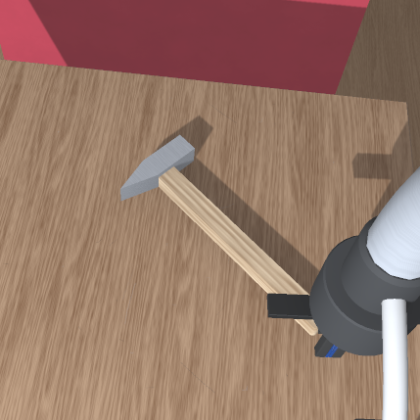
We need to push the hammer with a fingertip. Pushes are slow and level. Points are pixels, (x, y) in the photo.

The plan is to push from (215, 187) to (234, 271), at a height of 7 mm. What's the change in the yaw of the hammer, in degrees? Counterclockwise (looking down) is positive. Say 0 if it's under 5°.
-19
